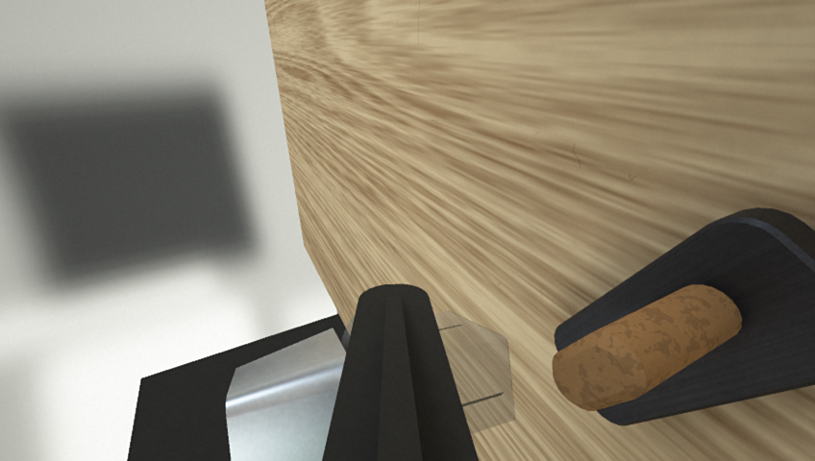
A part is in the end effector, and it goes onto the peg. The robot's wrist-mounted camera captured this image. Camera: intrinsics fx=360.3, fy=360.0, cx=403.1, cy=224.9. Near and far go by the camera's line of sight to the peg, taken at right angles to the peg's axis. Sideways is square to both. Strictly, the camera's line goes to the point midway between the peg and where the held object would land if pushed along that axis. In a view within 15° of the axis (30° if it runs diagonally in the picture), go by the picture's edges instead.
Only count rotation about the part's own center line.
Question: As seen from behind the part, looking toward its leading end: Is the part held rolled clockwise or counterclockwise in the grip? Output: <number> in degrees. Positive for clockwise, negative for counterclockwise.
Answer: -13.9
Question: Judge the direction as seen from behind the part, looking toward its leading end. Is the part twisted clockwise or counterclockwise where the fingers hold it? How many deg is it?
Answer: 13.9 degrees counterclockwise
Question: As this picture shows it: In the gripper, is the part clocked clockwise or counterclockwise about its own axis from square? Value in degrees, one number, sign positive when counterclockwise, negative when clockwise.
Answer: 13.9
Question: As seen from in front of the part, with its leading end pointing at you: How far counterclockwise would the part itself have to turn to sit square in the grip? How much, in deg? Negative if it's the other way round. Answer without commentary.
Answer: 13.9
